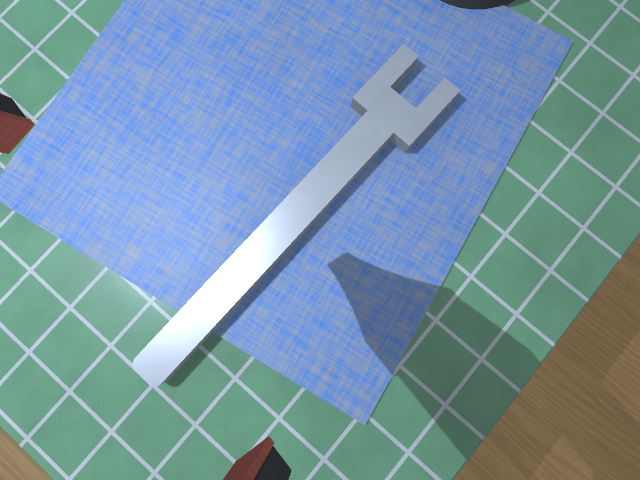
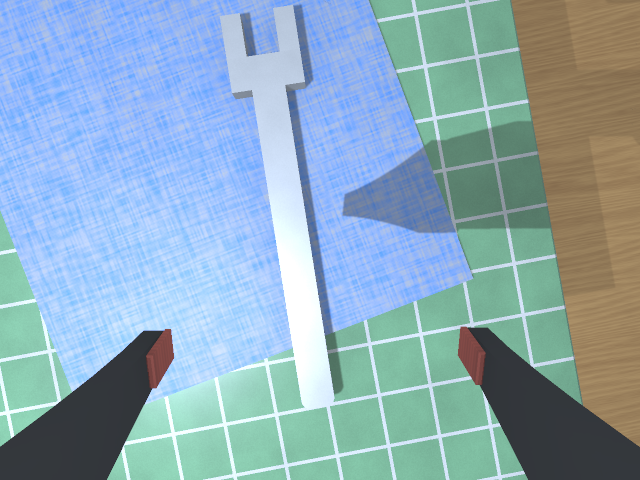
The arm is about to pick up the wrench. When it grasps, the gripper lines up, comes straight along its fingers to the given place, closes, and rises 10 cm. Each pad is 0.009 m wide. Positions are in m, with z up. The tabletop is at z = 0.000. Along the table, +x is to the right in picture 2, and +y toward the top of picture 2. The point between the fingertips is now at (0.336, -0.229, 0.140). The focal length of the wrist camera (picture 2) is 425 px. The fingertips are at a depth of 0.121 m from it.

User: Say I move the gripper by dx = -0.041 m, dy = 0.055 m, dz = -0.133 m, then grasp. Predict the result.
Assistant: It's held firmly, and lifts cleanly.
